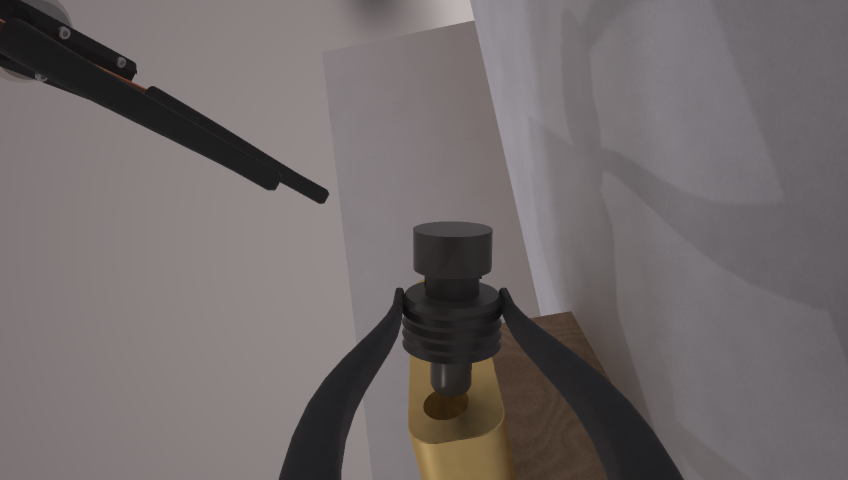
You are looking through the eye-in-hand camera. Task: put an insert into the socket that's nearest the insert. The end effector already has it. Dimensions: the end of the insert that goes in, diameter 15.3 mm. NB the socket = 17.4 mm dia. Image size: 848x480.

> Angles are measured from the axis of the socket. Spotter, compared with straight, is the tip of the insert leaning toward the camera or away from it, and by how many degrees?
Toward the camera, 8.7°
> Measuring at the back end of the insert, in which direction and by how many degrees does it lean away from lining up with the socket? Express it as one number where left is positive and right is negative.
-11.8°
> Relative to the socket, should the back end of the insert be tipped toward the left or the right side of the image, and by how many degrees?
Toward the left side, 11.8 degrees
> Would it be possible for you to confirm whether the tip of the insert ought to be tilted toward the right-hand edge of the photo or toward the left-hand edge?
It ought to be tilted toward the right-hand edge.
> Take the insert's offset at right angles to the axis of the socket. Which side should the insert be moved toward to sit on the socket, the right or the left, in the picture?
left
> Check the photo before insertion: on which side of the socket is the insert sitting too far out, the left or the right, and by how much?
The right, 3 mm
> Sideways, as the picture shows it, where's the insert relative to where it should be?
Too far right
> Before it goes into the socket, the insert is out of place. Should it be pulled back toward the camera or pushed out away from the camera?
Pulled back
